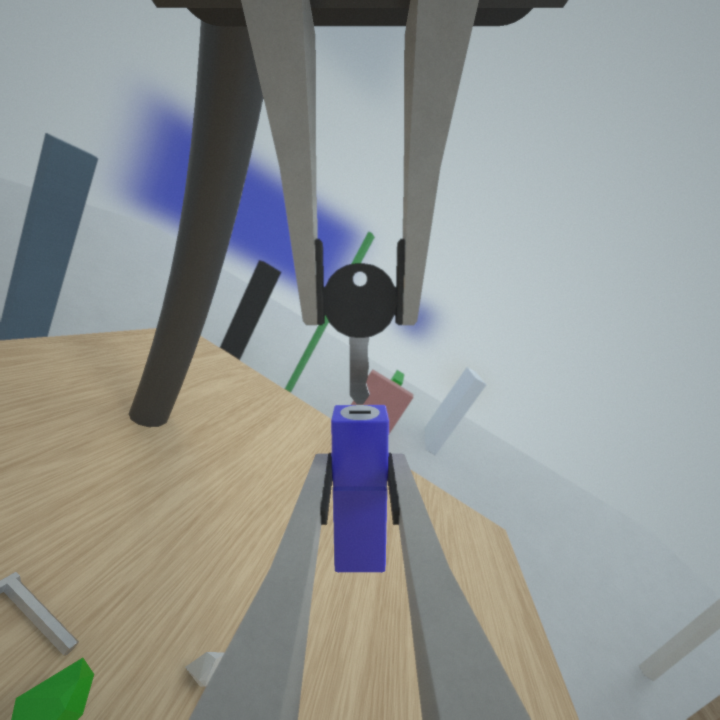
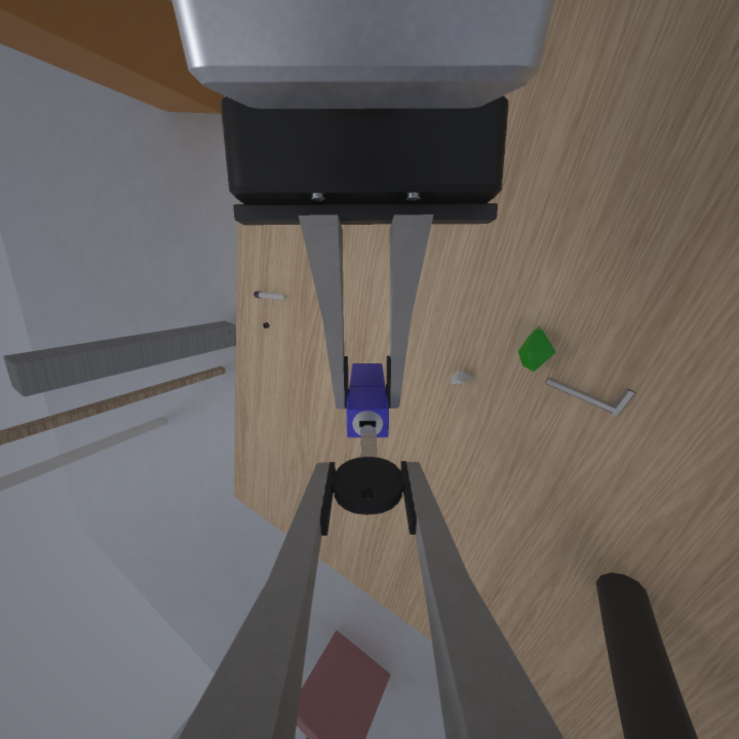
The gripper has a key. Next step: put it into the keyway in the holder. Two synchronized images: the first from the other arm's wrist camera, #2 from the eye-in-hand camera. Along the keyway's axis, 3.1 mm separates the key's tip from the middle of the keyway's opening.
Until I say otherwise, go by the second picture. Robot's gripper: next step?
It's lined up and straight, so push it straight in.
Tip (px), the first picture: [360, 403]
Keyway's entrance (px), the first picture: [359, 412]
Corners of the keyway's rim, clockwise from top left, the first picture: [349, 410], [370, 410], [371, 414], [348, 414]
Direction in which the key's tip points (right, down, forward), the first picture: [0.00, 0.98, 0.22]
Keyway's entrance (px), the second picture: [367, 424]
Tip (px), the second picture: [367, 428]
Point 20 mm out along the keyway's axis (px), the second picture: [367, 453]
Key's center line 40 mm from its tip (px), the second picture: [368, 503]
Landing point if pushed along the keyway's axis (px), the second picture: [367, 424]
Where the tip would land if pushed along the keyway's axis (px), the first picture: [360, 412]
